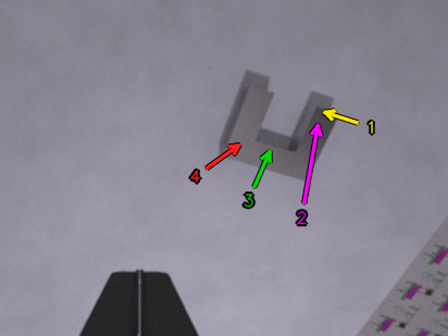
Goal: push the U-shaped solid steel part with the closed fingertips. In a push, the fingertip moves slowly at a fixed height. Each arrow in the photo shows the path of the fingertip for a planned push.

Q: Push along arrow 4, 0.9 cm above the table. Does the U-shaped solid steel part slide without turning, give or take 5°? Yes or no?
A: No
